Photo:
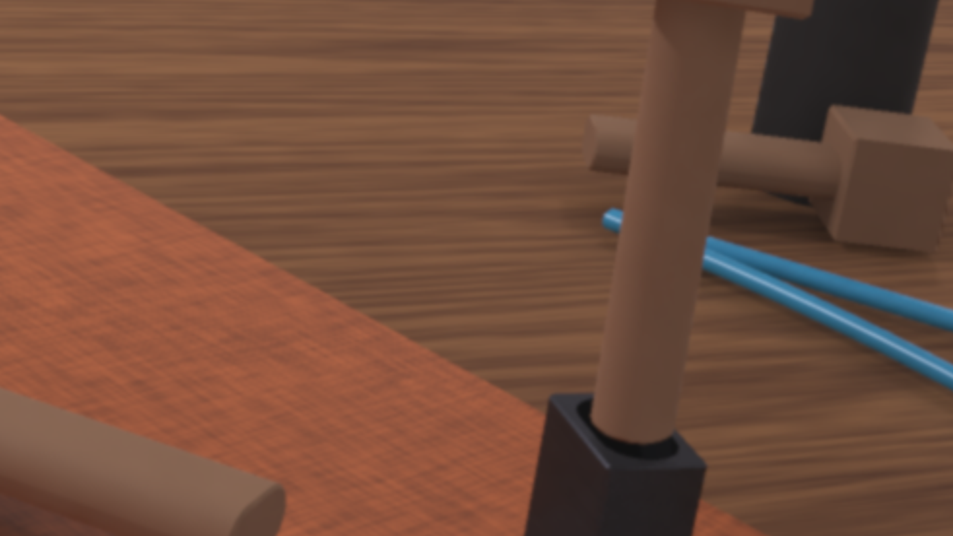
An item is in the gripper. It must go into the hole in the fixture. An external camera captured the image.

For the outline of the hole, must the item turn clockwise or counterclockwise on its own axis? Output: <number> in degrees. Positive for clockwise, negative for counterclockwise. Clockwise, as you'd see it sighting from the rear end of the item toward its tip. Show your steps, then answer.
Across its tip, its midline runs from (597, 407) to (671, 420)
Matched to the hole, that would run from (600, 415) to (668, 412)
So it's rolled about 28° clockwise
Answer: -28
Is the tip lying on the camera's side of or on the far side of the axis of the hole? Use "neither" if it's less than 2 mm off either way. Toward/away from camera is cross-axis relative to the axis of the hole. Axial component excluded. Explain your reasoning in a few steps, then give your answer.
Tip at (634, 414), hole at (626, 428)
Gap along the axis ≈ 6.1 mm
Pushed straight in, it lands at (627, 449)
Its miss has a component of 20.7 px towards the camera
Scale that way ≈ 2.68 px/mm
Offset = 20.7 / 2.68 = 7.7 mm
Answer: Camera's side
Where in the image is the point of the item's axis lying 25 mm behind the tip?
(658, 265)
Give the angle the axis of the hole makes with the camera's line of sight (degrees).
65
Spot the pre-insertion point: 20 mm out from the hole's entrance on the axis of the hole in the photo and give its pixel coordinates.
(649, 313)
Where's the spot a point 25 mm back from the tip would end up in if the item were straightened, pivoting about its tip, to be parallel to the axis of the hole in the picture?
(663, 265)
